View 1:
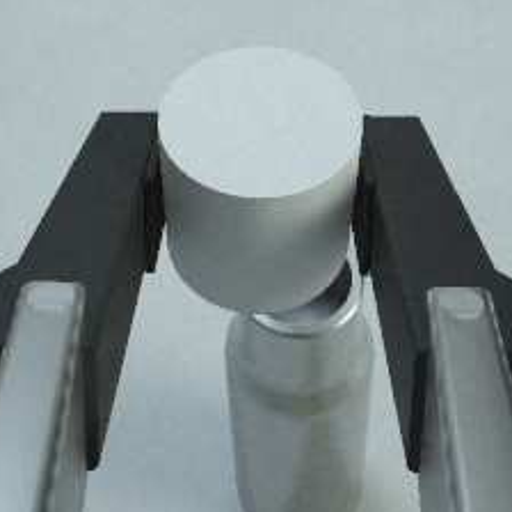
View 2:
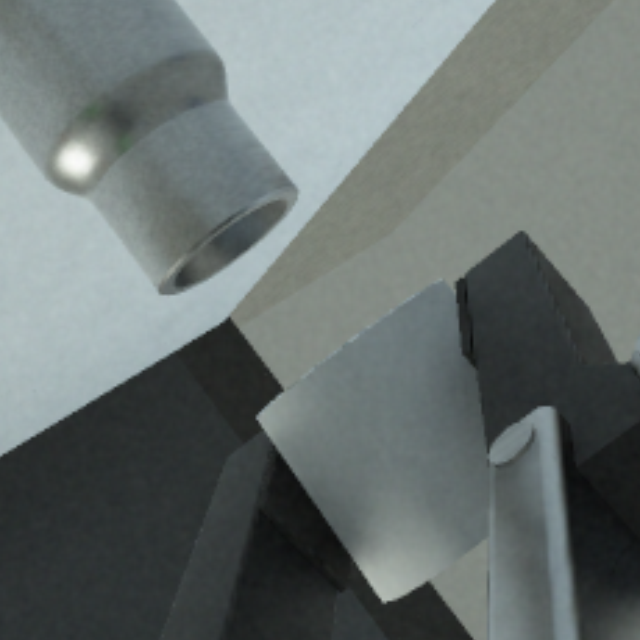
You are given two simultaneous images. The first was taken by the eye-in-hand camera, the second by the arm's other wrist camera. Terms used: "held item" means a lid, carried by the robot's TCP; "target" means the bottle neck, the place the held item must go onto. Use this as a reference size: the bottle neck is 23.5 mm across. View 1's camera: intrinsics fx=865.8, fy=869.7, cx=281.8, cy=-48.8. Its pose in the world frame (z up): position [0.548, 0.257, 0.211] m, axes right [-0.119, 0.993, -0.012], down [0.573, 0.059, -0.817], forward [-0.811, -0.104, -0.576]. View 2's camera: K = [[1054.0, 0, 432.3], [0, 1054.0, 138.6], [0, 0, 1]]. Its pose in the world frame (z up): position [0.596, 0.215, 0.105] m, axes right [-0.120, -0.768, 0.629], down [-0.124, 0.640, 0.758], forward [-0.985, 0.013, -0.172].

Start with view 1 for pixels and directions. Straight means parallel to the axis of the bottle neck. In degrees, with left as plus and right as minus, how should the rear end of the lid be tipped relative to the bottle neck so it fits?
+2°
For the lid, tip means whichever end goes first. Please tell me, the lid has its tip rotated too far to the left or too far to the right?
Too far to the left.
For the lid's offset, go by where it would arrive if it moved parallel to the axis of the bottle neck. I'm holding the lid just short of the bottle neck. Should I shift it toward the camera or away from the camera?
I should shift it away from the camera.
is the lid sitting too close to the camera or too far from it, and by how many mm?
too close to the camera, 6.8 mm
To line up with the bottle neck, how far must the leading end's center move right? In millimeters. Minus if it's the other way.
6.8
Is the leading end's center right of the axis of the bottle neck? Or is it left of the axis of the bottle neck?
Left
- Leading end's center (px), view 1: (258, 231)
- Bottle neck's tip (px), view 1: (299, 276)
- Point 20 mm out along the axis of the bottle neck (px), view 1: (299, 204)
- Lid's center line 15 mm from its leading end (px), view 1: (259, 168)
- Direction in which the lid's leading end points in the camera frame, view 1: [-0.03, 0.82, 0.58]
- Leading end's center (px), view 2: (351, 347)
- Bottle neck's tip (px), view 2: (232, 243)
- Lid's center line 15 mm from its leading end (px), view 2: (422, 445)
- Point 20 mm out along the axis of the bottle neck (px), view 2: (321, 358)
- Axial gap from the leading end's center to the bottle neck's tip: 22.0 mm
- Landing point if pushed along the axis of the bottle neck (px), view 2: (248, 213)
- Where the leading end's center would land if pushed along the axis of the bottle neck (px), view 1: (261, 311)
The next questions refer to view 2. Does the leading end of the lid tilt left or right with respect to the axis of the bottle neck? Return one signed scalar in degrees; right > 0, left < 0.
2
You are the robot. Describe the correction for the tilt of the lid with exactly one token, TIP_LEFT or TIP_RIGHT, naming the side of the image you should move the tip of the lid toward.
TIP_LEFT
